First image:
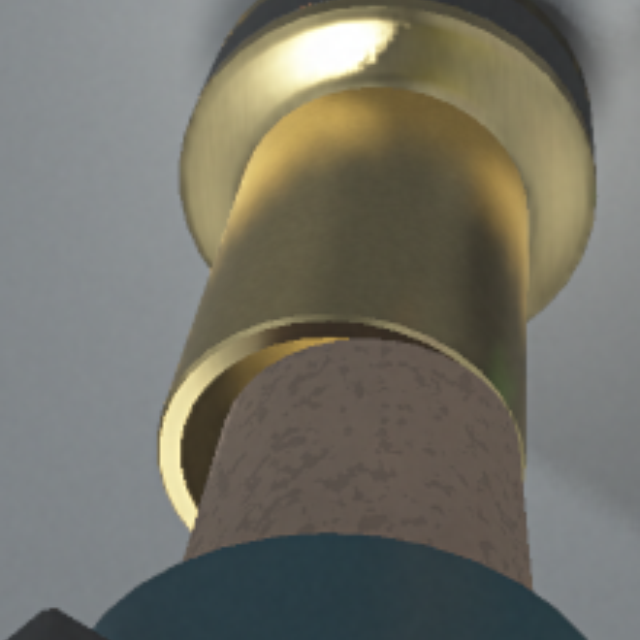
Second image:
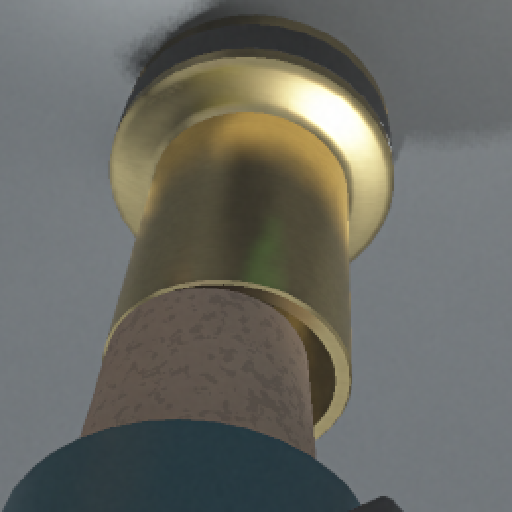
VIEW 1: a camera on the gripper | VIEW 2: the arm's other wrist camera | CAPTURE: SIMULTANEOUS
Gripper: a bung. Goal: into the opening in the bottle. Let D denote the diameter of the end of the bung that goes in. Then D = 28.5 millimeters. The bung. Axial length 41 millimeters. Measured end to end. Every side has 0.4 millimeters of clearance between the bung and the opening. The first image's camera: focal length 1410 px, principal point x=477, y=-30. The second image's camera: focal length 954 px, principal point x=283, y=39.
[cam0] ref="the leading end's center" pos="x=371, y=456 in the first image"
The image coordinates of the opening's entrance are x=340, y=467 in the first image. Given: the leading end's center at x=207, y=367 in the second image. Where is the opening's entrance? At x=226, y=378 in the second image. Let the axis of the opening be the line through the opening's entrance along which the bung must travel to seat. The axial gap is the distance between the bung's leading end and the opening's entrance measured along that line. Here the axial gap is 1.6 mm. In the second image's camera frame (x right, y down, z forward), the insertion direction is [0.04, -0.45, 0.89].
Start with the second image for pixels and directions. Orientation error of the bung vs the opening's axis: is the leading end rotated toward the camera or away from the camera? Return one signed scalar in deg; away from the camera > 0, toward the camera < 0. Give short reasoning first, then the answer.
If it were straight, the bung would be seen about 47° from end-on
It's seen about 45° from end-on
Its rear end leans 47 - 45 = 2° toward the camera, so its leading end points away from the camera
Answer: +2

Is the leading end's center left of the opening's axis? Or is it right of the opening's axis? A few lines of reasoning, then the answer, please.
Leading end at x=207, y=367, opening at x=226, y=378
Gap along the axis ≈ 1.6 mm
Pushed straight in, it lands at x=208, y=358
Its miss has a component of 20.6 px left
Scale that way ≈ 7.52 px/mm
Offset = 20.6 / 7.52 = 2.7 mm
Answer: left

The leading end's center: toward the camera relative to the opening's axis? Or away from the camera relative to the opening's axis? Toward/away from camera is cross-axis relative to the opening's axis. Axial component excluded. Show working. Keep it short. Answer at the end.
The second image: leading end at x=207, y=367, opening at x=226, y=378
The first image: leading end at x=371, y=456, opening at x=340, y=467
Let g be the gap along the axis, d the offset away from the second image's camera, and s the offset to the right in the second image
s ≈ -2.7 mm
In the second image it looks -1.1 mm out along the axis: 0.73 g + 0.68 d + 0.01 s = -1.1
In the first image it looks 2.5 mm across the axis (right is positive): -0.97 d + 0.23 s = 2.5
Solving: g = 1.5 mm, d = -3.2 mm
Answer: toward
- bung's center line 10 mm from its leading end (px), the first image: x=361, y=546
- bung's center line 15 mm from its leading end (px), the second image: x=197, y=463
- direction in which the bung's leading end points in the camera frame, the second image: [0.01, -0.44, 0.90]
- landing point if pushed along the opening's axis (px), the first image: x=372, y=443
